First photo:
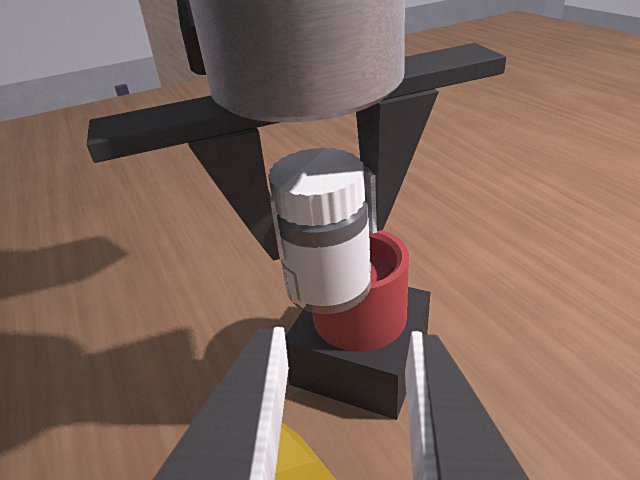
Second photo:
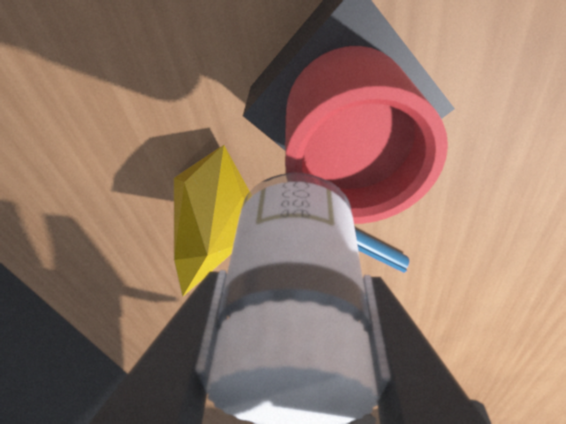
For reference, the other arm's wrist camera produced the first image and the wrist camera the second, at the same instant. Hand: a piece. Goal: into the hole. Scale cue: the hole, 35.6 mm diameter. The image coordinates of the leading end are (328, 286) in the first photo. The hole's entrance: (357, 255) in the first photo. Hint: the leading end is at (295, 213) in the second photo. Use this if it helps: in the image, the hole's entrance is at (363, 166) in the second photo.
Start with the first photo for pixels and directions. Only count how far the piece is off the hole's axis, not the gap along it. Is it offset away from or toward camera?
Toward
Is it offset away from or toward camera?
Toward
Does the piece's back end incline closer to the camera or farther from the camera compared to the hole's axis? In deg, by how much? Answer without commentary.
1° closer
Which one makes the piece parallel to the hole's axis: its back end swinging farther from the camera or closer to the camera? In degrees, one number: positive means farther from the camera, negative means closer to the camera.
1
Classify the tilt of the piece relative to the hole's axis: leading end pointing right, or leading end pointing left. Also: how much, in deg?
1° right
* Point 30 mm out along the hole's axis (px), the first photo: (355, 197)
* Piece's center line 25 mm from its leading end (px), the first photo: (323, 238)
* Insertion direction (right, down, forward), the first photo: [0.06, 0.81, 0.58]
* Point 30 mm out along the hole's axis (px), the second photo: (387, 241)
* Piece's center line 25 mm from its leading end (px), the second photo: (294, 277)
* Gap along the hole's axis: 1.8 mm
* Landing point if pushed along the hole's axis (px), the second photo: (295, 209)
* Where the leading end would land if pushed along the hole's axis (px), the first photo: (329, 290)
